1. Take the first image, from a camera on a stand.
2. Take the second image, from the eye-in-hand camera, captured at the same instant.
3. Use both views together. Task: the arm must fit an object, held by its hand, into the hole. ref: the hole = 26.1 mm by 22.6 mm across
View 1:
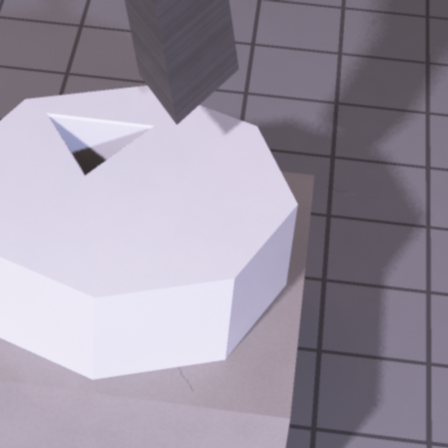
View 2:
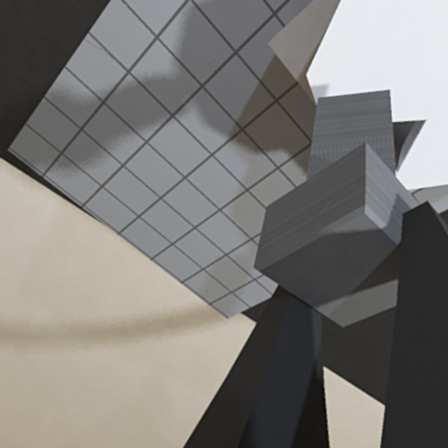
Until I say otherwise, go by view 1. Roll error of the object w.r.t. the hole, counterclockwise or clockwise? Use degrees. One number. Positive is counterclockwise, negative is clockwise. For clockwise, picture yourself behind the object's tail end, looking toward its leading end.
-1
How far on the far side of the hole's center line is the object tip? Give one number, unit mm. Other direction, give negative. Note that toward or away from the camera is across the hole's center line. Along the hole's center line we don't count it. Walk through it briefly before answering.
View 1: leading end at [185, 93], hole at [95, 137]
View 2: leading end at [356, 110], hole at [393, 140]
Let g be the gap along the axis, d the offset away from view 1's camera, and s the offset to the right in view 1
s ≈ 21.6 mm
In view 1 it looks 11.4 mm out along the axis: 0.81 g + 0.59 d - 0.02 s = 11.4
In view 2 it looks -15.1 mm across the axis (right is positive): -0.59 d - 0.8 s = -15.1
Solving: g = 17.3 mm, d = -3.7 mm
Answer: -3.7
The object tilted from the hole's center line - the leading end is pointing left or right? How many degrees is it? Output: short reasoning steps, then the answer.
Leading end at [185, 93]
20 mm back along its center line: [173, 22]
If it were straight, that would be at [191, 20]
The difference has a component of 17.7 px left
At about 4.3 px/mm, that's 17.7 / 4.3 = 4.1 mm
Its tail end leans asin(4.1 / 20) = 12° that way, so its leading end points right
Answer: 12° right
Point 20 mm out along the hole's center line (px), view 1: [97, 70]
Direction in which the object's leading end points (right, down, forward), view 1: [0.17, 0.70, 0.70]
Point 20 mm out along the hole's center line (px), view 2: [388, 164]
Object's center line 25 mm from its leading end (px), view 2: [355, 153]
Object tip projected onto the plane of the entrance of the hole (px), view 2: [364, 92]
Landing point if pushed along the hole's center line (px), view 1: [181, 151]
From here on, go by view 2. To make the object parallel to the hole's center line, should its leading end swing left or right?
Right
